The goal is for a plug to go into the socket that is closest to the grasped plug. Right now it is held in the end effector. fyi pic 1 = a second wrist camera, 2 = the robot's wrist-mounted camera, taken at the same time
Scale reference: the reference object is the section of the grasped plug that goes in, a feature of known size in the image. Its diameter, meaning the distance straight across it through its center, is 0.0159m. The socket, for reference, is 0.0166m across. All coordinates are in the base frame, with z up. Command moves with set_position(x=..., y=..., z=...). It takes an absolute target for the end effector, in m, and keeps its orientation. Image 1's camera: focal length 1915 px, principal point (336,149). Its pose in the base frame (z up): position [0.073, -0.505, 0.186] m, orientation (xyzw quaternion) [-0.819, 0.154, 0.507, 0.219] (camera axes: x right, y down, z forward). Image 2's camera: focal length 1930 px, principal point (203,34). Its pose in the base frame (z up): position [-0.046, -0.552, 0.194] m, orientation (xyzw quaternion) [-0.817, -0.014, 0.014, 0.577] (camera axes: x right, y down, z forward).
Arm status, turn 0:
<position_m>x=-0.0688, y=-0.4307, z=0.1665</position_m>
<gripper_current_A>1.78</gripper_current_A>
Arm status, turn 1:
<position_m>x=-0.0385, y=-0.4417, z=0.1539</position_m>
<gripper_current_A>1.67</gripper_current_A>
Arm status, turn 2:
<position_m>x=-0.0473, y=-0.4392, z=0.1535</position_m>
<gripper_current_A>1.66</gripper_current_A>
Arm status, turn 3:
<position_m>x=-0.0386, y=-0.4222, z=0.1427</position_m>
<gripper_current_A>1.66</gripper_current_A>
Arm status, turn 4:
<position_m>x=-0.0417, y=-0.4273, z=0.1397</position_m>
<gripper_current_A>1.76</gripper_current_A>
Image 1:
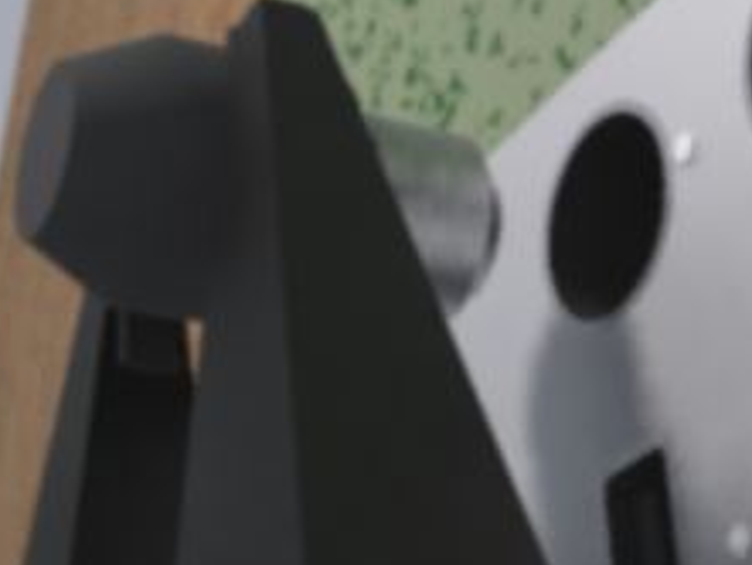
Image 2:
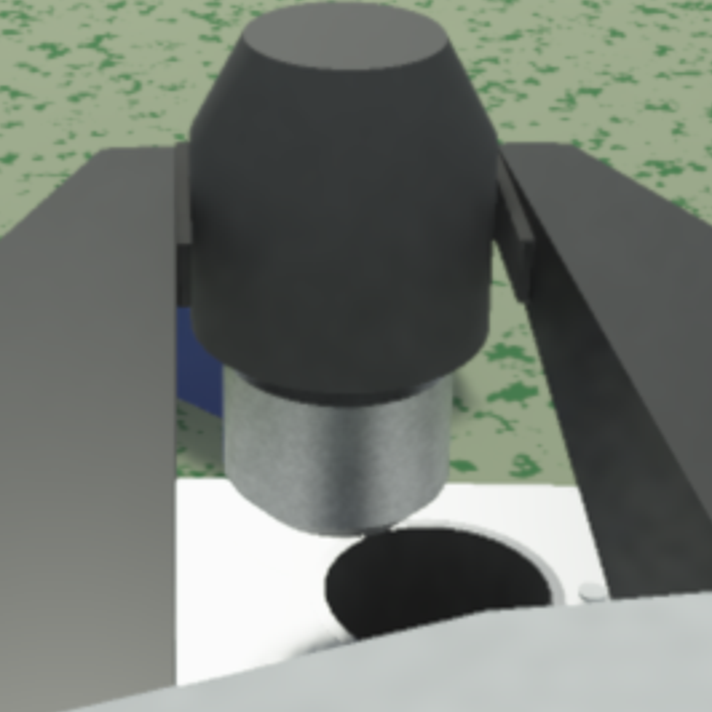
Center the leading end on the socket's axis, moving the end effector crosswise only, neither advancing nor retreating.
set_position(x=-0.0343, y=-0.4273, z=0.1397)
